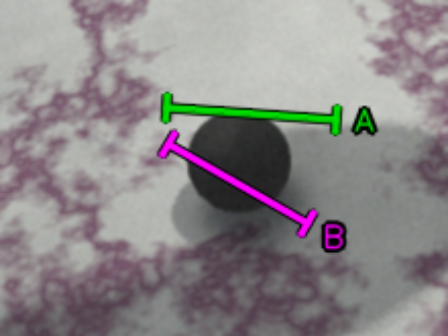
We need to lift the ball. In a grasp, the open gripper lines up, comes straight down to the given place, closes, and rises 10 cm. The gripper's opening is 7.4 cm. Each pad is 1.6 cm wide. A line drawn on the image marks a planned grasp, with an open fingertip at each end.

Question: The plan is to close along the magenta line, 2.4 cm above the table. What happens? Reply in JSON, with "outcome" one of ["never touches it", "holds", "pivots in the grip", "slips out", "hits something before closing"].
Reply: {"outcome": "holds"}
